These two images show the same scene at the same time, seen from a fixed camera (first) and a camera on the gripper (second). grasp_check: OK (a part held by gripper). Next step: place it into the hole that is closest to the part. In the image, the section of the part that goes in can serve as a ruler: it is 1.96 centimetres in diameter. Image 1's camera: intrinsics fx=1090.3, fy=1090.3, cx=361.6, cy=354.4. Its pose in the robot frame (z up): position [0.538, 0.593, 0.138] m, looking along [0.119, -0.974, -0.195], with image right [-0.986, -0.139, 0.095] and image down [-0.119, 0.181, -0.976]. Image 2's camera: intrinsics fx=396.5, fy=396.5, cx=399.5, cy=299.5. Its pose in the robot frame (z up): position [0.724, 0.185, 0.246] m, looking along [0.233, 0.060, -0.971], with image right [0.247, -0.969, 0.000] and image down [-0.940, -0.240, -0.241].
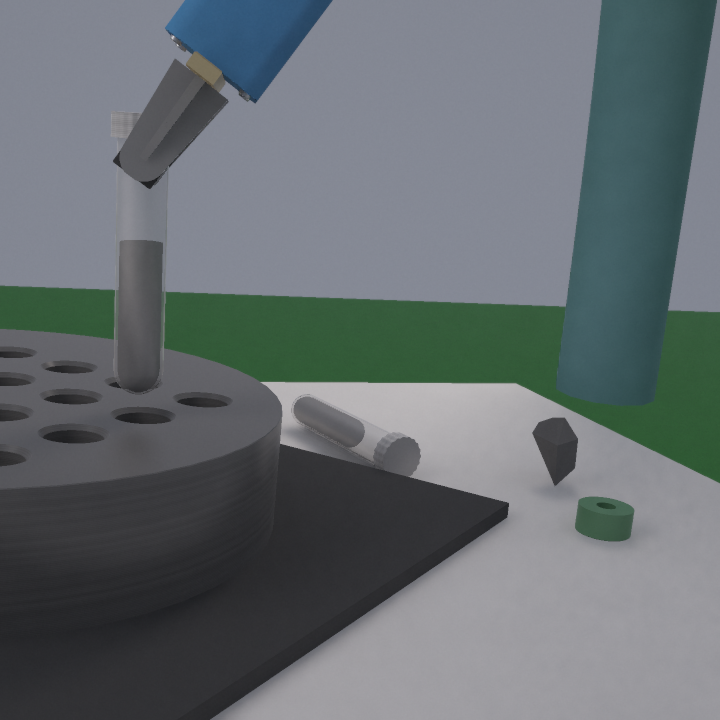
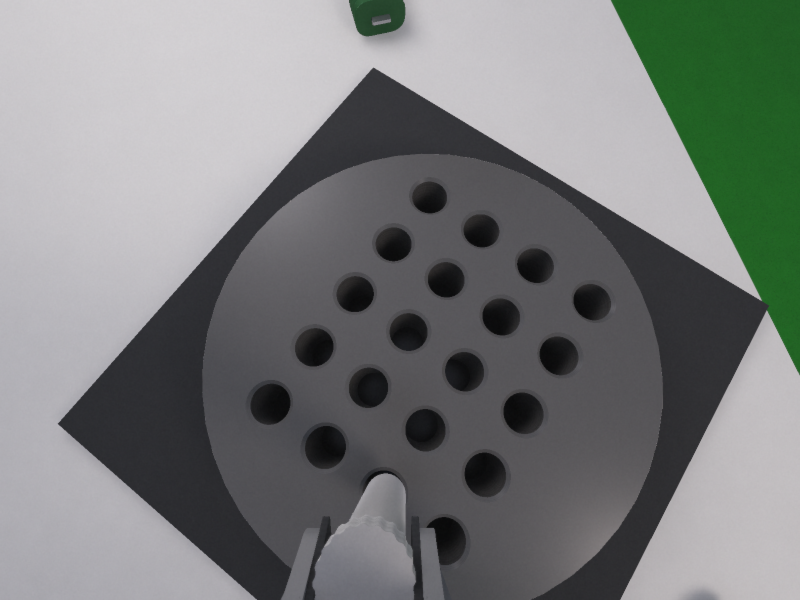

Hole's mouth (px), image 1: (143,415)
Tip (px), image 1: (138,393)
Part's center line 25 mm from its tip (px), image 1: (139,332)
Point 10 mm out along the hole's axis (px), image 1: (144,391)
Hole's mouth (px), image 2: (383,493)
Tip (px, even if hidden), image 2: (386,491)
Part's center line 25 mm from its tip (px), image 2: (383,502)
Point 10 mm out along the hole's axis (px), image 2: (382,498)
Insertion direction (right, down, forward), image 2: [0.00, 0.24, 0.97]
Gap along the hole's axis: 8.4 mm
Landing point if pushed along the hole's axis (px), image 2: (386,488)
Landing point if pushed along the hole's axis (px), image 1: (137,413)
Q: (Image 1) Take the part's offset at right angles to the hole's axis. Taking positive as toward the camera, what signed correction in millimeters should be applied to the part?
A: +2.1 mm
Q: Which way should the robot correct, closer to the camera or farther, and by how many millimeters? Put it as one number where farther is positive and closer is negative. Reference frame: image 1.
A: -2.1 mm
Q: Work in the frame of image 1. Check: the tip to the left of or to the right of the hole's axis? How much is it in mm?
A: 2.6 mm left
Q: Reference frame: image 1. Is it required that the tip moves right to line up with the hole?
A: Yes
